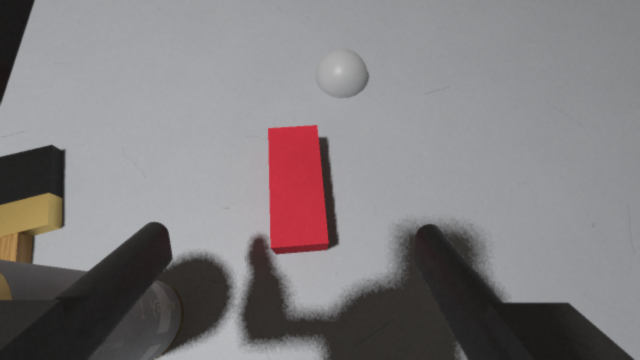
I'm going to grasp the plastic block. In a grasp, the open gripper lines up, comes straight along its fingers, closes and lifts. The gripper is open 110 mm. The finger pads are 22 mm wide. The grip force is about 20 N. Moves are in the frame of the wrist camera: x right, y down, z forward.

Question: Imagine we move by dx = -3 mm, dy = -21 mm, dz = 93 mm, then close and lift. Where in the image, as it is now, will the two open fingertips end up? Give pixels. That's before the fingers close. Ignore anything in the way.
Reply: (229, 189) and (372, 190)

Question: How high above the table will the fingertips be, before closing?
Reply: 18 mm

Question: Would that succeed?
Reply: Yes

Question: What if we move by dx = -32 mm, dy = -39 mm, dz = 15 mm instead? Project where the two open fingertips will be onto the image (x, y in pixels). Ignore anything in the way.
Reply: (124, 159) and (341, 162)

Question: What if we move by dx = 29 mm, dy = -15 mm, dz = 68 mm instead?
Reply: (263, 199) and (424, 200)

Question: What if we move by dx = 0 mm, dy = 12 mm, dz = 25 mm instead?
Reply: (194, 255) and (399, 257)

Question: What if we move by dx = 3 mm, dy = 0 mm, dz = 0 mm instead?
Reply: (179, 243) and (421, 245)

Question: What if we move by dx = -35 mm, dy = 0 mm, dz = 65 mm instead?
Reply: (168, 222) and (331, 223)

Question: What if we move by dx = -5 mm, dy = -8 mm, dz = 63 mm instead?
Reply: (212, 211) and (377, 213)

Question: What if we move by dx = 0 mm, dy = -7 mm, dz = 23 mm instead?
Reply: (193, 221) and (400, 223)

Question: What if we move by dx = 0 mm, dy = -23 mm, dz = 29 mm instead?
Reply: (198, 191) and (397, 193)
